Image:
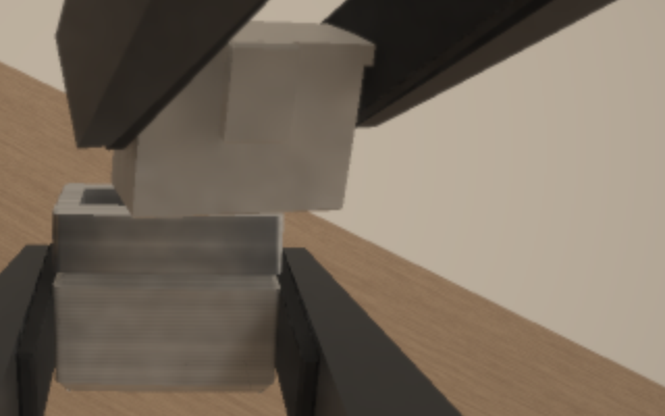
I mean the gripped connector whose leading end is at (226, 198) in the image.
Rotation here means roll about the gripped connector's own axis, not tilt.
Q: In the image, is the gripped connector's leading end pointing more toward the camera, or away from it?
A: away
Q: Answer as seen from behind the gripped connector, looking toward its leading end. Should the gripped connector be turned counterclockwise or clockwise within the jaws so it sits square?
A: counterclockwise
